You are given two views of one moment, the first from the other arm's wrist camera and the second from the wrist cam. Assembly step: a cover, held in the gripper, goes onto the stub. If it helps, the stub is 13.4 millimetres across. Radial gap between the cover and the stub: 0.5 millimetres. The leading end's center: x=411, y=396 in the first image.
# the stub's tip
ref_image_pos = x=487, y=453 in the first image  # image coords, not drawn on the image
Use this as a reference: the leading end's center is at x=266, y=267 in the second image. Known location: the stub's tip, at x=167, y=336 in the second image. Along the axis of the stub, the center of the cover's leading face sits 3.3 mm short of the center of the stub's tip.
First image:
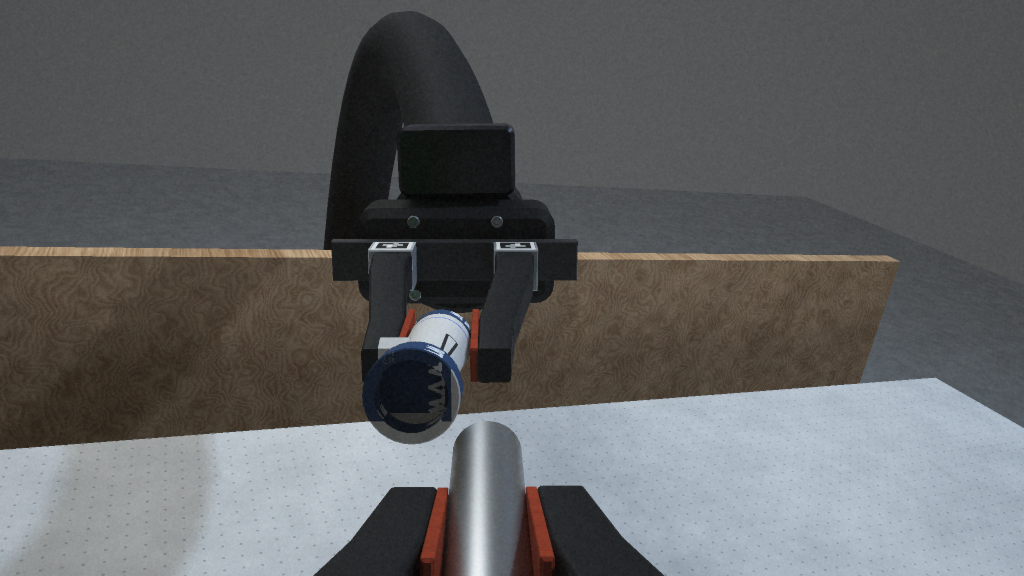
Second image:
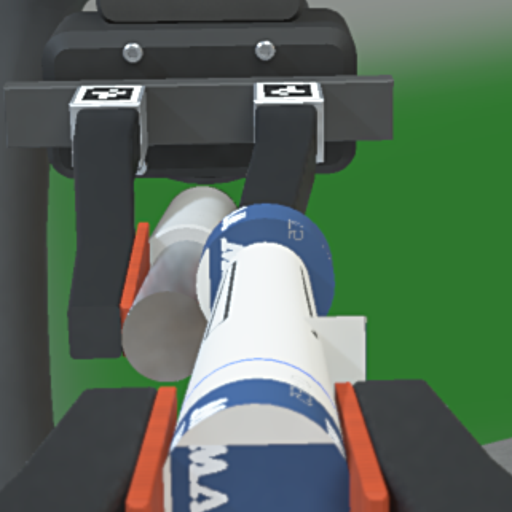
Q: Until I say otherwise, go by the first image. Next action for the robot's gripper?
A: Swing the cover's rear end 3° left and 9° to the near side, pivoting on its leading end. Shift the cover 15.8 mm right and 8.7 mm to the far side. Then guide it straight on.
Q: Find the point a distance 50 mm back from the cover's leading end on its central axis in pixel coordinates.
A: x=435, y=351
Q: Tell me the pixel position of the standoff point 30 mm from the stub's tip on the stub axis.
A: x=487, y=394
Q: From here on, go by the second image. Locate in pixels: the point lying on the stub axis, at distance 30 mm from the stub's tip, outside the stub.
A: x=151, y=387
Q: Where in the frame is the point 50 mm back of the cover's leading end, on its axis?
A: x=259, y=413
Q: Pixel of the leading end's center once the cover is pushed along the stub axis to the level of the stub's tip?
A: x=266, y=263
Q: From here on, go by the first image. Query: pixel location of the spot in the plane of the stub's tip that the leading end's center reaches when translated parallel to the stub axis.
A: x=409, y=403
